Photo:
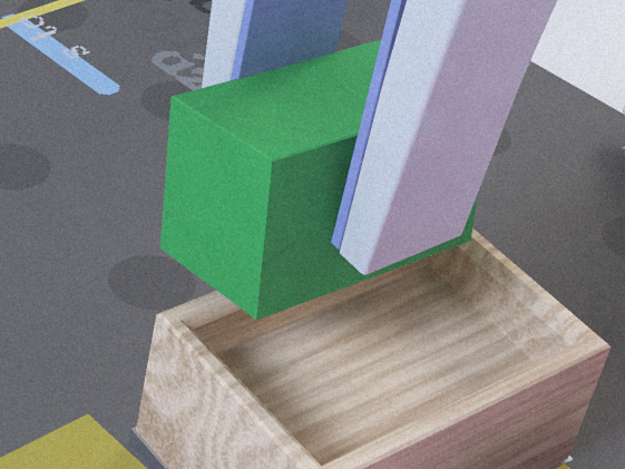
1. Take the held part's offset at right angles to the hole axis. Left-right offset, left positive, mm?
11.8 mm
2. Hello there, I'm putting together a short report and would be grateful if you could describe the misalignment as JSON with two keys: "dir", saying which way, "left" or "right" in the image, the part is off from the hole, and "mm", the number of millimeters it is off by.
{"dir": "left", "mm": 11.8}
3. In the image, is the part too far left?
Yes
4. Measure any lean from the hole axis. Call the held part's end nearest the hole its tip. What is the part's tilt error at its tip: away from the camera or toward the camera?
The tip is off by 9° toward the camera.
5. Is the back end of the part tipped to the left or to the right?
left
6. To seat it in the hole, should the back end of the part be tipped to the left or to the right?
right
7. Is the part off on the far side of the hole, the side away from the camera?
Yes
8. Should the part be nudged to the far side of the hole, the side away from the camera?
No
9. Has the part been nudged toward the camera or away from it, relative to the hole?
Away from it
